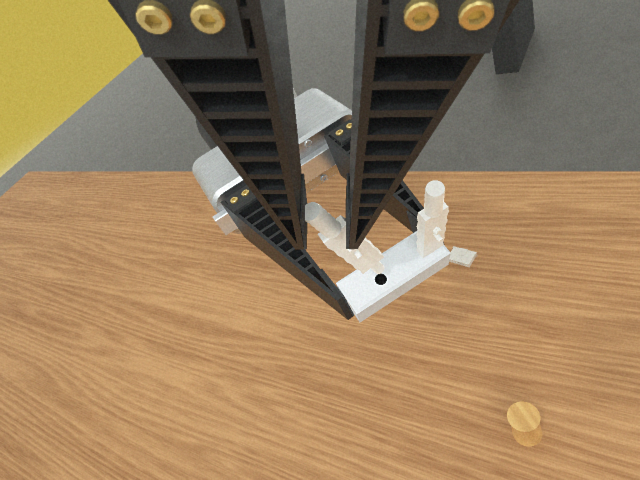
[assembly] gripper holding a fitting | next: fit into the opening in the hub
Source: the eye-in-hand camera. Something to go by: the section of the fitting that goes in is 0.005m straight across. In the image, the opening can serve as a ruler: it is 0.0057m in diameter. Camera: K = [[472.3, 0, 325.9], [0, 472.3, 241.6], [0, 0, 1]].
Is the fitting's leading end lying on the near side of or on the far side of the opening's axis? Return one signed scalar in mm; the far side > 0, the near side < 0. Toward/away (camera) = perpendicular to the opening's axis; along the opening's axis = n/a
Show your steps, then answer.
Tip at x=379, y=268, opening at x=380, y=279
Gap along the axis ≈ 9.0 mm
Pushed straight in, it lands at x=380, y=275
Its miss has a component of 3.6 px to the far side
Scale that way ≈ 2.05 px/mm
Offset = 3.6 / 2.05 = 1.8 mm
Final answer: 1.8
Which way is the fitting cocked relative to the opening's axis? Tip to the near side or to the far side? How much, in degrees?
0°
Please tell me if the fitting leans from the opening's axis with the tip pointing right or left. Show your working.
Tip at x=379, y=268
50 mm back along its center line: x=330, y=227
If it were straight, that would be at x=370, y=217
The difference has a component of 42.1 px left
At about 2.84 px/mm, that's 42.1 / 2.84 = 14.8 mm
Its tail end leans asin(14.8 / 50) = 17° that way, so its tip points right
Final answer: right
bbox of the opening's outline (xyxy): [374, 273, 387, 285]
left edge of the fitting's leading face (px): x=374, y=270
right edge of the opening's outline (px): x=386, y=278
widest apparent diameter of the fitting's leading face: 11 px
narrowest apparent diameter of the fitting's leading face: 10 px
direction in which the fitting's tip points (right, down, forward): [0.44, 0.34, 0.83]
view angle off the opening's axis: 20°
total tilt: 17°
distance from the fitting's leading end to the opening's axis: 1.8 mm
